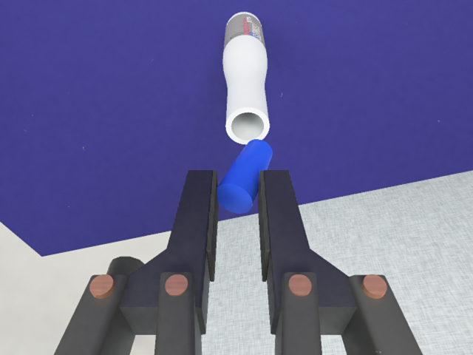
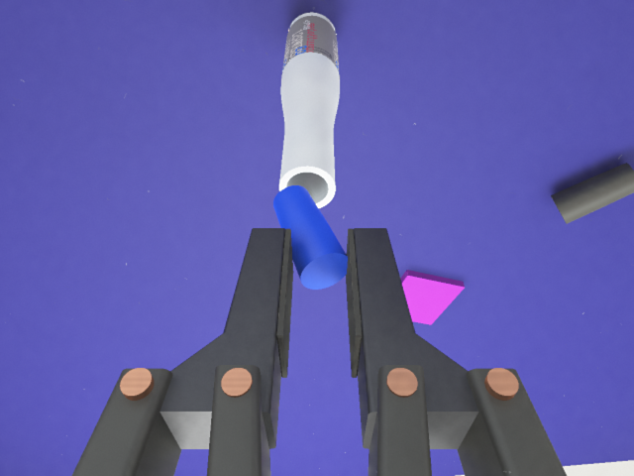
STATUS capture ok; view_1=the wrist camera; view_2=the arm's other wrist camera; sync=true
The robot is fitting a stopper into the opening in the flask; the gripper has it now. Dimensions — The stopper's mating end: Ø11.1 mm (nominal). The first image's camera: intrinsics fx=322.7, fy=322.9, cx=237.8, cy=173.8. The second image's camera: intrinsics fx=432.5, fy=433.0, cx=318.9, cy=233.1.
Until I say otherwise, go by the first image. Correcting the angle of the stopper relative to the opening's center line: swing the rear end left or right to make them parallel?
Right

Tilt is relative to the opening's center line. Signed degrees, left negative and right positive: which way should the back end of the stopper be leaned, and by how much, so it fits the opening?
+20°

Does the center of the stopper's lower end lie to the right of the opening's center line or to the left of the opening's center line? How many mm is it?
Right, 3.5 mm

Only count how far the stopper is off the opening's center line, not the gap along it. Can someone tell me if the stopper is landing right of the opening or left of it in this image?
It's landing right of it.

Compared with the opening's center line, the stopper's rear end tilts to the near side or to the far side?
Near side

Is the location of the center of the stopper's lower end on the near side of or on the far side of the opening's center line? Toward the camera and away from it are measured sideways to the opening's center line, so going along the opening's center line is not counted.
Far side

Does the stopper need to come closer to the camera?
Yes.
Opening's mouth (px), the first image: (247, 126)
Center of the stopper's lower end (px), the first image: (259, 150)
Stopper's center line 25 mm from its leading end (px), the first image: (233, 198)
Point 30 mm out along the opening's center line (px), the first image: (249, 182)
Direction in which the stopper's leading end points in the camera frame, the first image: [0.34, -0.61, 0.72]
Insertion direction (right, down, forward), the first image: [0.00, -0.66, 0.76]
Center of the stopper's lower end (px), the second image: (291, 200)
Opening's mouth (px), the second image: (307, 189)
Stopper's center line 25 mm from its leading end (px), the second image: (325, 270)
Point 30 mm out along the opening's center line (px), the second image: (304, 271)
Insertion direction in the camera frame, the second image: [0.00, -0.71, 0.70]
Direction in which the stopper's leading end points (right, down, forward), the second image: [-0.34, -0.67, 0.65]
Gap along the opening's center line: 9.4 mm
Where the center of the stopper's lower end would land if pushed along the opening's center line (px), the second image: (293, 178)
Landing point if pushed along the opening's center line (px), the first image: (257, 135)

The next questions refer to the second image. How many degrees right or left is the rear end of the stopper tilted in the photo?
20° right.

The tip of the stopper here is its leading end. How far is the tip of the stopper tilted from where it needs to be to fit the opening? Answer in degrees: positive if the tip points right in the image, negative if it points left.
-20°
